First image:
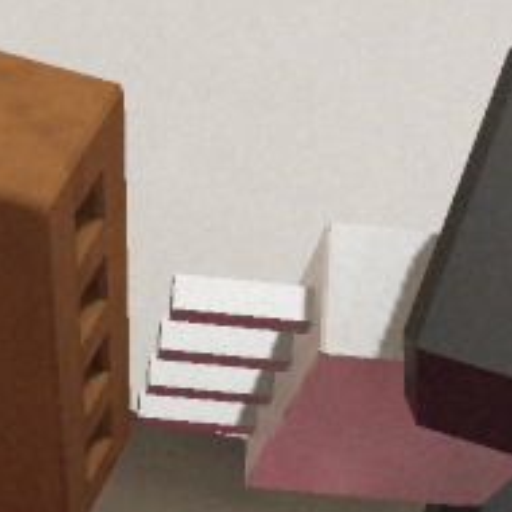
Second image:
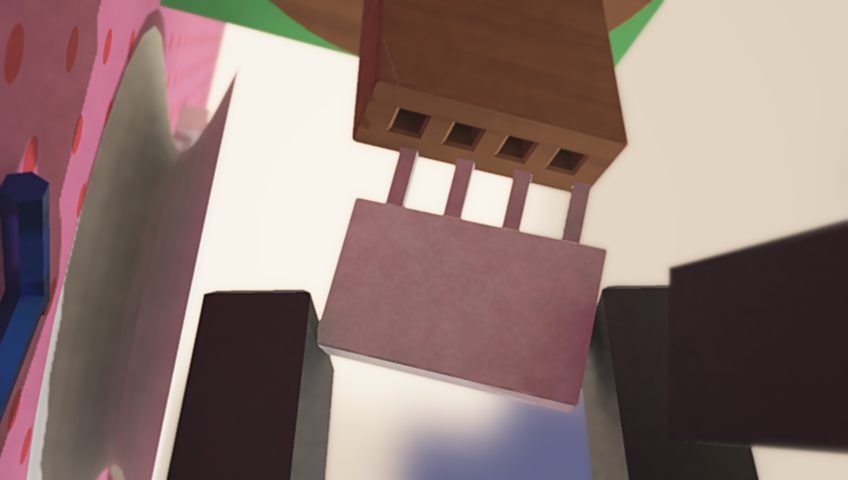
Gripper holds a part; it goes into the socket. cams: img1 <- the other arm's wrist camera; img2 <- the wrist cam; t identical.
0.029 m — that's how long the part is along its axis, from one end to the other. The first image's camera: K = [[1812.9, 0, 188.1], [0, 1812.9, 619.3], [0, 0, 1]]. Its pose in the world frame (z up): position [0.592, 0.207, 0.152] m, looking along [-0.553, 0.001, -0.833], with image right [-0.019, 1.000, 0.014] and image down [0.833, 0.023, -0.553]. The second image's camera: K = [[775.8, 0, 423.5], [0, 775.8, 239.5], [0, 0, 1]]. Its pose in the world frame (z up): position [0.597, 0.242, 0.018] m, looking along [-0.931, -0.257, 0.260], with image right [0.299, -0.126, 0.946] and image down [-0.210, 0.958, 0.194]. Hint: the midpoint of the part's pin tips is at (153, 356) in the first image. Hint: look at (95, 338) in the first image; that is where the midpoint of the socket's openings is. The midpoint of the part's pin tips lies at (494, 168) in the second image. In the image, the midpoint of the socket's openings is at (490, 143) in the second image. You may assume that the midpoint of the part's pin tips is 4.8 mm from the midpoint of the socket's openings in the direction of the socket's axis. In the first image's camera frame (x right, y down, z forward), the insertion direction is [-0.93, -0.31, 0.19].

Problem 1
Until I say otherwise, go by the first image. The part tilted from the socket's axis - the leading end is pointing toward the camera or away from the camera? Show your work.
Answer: If it were straight, the part would be seen about 75° from end-on
It's seen about 94° from end-on
Its rear end leans 94 - 75 = 19° away from the camera, so its leading end points toward the camera
So: Toward

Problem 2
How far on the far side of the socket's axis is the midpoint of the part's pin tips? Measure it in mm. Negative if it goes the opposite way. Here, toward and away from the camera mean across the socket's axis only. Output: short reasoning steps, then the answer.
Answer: The first image: leading end at (153, 356), socket at (95, 338)
The second image: leading end at (494, 168), socket at (490, 143)
Let g be the gap along the axis, d the offset away from the first image's camera, and s the offset downward in the first image
s ≈ 0.0 mm
In the first image it looks 4.4 mm out along the axis: 0.96 g + 0.28 d = 4.4
In the second image it looks 0.4 mm across the axis (right is positive): -0.97 d - 0.26 s = 0.4
Solving: g = 4.7 mm, d = -0.4 mm
So: -0.4

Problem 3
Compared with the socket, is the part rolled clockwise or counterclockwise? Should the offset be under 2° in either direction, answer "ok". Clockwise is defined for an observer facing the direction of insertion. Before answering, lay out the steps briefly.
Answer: Across its leading end, its midline runs from (152, 372) to (154, 341)
Matched to the socket, that would run from (153, 369) to (154, 344)
So it's rolled about 21° counterclockwise
So: Counterclockwise

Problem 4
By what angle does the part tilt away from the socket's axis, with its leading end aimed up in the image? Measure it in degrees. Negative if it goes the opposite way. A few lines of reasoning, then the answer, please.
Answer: Leading end at (153, 356)
10 mm back along its center line: (288, 369)
If it were straight, that would be at (282, 396)
The difference has a component of 27.4 px up in the image
At about 13.9 px/mm, that's 27.4 / 13.9 = 2.0 mm
Its rear end leans asin(2.0 / 10) = 12° that way, so its leading end points down in the image
So: -12
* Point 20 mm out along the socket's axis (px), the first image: (352, 417)
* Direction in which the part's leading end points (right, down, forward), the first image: [-0.99, -0.08, -0.11]
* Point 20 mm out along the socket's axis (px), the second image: (495, 263)
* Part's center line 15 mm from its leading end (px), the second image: (469, 271)
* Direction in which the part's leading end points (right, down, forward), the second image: [0.24, -0.93, 0.28]
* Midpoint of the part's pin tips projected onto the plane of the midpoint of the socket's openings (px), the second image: (493, 142)
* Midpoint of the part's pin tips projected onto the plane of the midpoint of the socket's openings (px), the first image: (93, 338)
